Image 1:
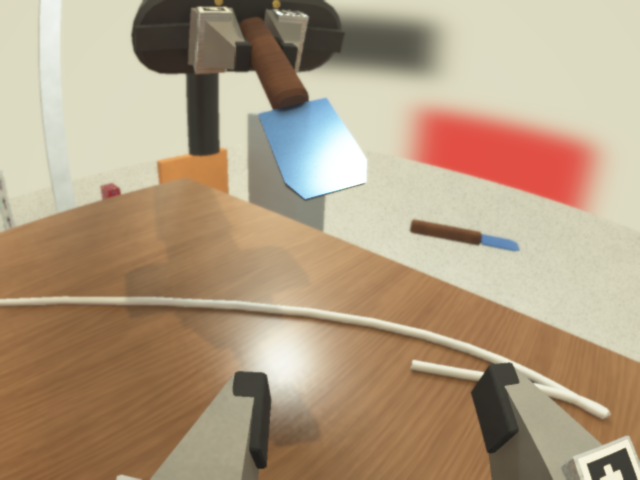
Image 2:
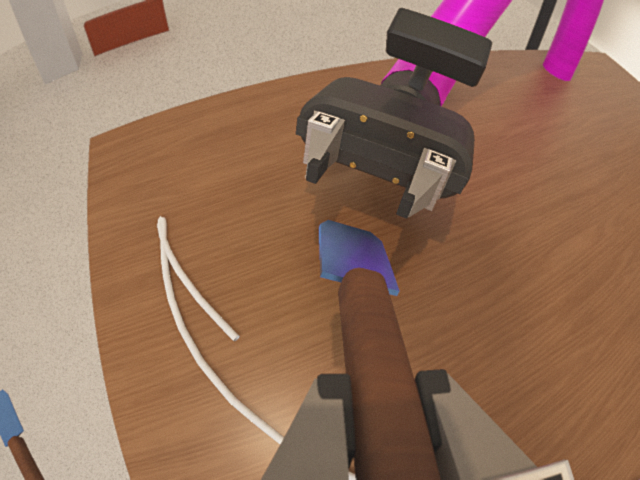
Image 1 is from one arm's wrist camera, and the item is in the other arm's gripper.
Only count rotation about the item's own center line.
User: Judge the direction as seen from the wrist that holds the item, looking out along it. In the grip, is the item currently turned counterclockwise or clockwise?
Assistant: clockwise
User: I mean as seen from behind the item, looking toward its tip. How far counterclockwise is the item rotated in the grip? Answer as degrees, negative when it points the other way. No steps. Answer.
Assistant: -16
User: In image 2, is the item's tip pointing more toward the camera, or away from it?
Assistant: away
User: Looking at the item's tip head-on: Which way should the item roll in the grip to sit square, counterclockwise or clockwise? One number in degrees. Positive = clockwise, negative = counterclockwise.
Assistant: 16
